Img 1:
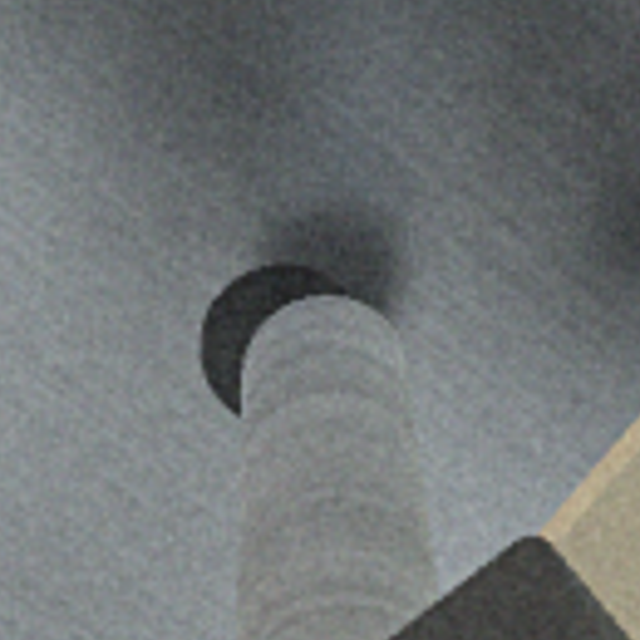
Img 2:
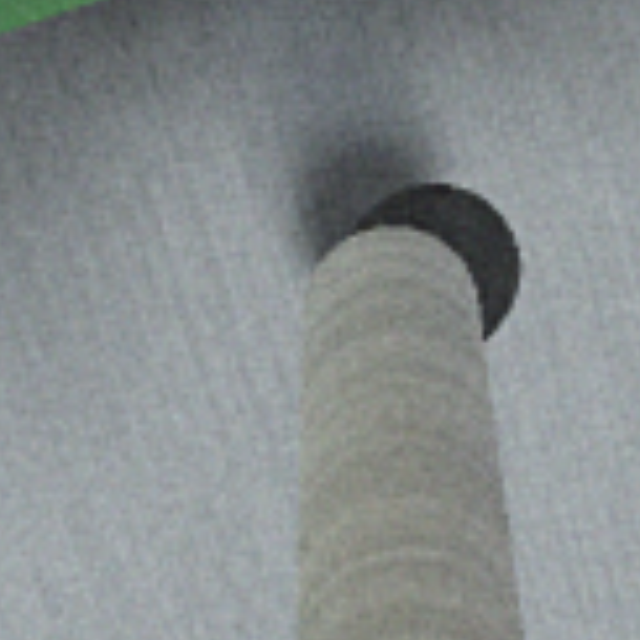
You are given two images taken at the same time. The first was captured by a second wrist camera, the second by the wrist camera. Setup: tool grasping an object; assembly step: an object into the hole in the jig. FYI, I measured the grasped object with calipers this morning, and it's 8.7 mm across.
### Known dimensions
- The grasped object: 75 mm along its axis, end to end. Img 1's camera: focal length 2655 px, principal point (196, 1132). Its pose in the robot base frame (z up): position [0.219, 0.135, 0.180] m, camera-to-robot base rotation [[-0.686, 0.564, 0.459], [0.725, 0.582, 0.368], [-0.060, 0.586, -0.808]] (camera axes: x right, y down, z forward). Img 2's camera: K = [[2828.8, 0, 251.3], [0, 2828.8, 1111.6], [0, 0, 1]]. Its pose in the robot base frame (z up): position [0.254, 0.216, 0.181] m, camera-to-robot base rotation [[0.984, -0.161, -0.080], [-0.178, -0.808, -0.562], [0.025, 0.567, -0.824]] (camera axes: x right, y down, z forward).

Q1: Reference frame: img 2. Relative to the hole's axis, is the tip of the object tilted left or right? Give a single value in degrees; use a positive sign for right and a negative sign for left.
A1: 2.6
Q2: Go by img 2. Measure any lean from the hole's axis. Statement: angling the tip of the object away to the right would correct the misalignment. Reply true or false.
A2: false
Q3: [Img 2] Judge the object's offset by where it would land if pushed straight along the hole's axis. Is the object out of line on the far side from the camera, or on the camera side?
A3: On the camera side, 1.1 mm.
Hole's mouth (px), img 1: (283, 348)
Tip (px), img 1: (324, 379)
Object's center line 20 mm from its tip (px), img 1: (333, 523)
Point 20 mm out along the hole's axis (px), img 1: (269, 490)
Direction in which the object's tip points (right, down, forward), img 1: [0.02, -0.57, 0.82]
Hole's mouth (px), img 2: (431, 274)
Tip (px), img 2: (390, 316)
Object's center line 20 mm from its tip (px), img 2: (399, 470)
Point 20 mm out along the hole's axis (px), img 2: (465, 415)
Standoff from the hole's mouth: 7.8 mm
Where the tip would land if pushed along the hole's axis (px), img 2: (380, 265)
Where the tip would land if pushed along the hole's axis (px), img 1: (327, 328)
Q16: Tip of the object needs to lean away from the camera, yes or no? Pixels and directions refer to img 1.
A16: No
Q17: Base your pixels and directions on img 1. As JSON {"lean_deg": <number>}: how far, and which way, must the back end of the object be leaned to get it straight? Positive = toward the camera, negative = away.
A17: {"lean_deg": -1.6}
